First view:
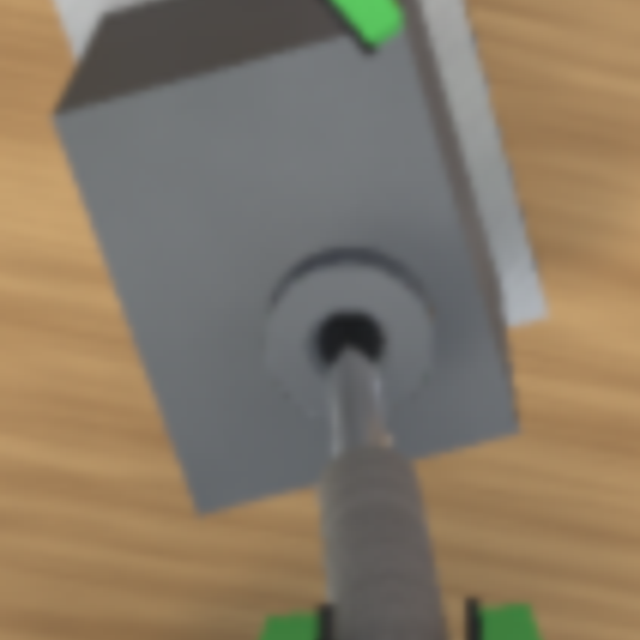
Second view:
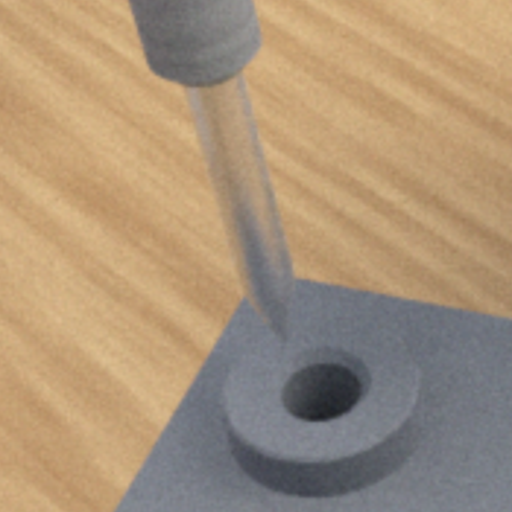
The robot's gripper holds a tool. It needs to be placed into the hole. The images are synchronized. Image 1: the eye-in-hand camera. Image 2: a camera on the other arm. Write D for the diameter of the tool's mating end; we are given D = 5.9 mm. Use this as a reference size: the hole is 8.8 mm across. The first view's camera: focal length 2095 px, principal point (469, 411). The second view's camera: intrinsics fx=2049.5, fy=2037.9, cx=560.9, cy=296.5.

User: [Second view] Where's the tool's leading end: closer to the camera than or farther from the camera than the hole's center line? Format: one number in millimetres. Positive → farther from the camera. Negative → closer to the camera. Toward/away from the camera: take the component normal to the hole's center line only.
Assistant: -2.6
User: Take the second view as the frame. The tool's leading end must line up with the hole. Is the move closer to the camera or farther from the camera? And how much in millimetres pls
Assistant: Farther, 2.6 mm
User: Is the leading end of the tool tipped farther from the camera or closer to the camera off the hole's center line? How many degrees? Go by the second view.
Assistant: Closer, 3°
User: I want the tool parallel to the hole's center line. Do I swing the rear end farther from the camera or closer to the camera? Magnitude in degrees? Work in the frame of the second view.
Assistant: Closer, 3°
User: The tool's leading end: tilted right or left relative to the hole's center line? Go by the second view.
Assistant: Right
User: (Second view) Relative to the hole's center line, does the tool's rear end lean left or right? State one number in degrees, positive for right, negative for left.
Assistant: -3
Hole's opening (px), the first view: (350, 345)
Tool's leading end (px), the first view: (348, 349)
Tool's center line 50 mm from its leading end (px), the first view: (377, 550)
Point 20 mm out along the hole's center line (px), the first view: (347, 413)
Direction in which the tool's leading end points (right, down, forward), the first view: [-0.11, -0.42, 0.90]
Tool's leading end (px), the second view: (283, 340)
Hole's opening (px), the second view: (319, 384)
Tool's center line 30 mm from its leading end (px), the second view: (220, 109)
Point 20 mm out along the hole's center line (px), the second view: (295, 250)
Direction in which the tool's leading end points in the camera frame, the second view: [0.11, 0.74, 0.67]
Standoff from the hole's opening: 10.3 mm
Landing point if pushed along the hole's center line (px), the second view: (296, 407)
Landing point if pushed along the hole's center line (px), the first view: (350, 316)
